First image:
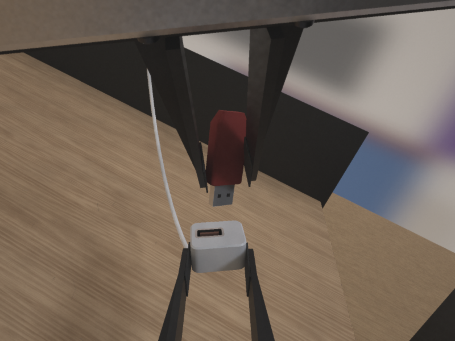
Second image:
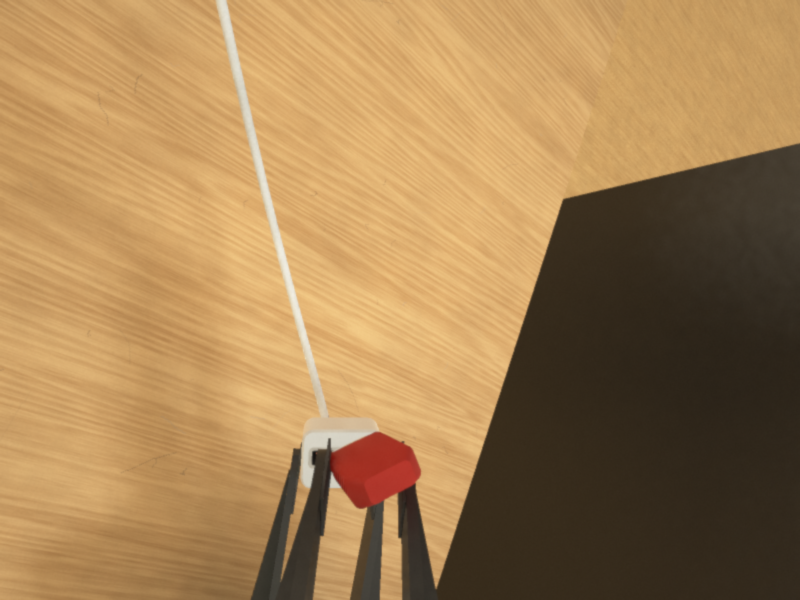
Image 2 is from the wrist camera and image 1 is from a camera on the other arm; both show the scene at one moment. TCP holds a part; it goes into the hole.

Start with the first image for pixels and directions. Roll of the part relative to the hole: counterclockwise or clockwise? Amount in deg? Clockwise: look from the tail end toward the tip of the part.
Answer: Counterclockwise, 23°

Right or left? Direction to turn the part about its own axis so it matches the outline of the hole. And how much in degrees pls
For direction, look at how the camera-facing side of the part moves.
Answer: Left, 23°

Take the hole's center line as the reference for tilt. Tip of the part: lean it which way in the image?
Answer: Right

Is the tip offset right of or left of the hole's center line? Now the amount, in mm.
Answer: Right, 5.7 mm

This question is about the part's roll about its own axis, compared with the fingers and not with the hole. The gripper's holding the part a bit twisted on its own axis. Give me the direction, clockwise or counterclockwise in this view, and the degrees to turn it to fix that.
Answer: Clockwise, 25°

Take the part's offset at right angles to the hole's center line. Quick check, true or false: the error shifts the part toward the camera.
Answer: False

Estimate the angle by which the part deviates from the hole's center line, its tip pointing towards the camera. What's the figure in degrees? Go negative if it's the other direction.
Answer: 11

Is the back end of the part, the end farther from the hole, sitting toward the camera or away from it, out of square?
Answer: Away from it
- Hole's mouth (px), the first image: (209, 232)
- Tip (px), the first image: (220, 204)
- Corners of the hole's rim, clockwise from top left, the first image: (197, 230), (221, 228), (222, 235), (197, 236)
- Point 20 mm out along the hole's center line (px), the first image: (208, 199)
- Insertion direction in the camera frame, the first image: [-0.01, 0.90, 0.44]
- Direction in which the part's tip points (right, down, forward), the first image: [-0.12, 0.96, 0.26]
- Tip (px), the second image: (351, 449)
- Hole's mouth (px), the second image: (330, 457)
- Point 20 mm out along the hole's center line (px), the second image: (331, 481)
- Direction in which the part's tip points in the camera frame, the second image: [-0.29, 0.13, 0.95]
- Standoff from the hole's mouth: 12.3 mm
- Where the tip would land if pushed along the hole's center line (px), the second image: (349, 437)
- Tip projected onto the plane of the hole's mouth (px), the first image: (220, 223)

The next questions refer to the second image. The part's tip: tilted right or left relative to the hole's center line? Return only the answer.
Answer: Left

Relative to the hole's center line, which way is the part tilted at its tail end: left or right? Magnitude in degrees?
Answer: Right, 9°

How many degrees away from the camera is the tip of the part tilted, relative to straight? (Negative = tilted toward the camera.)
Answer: 9°
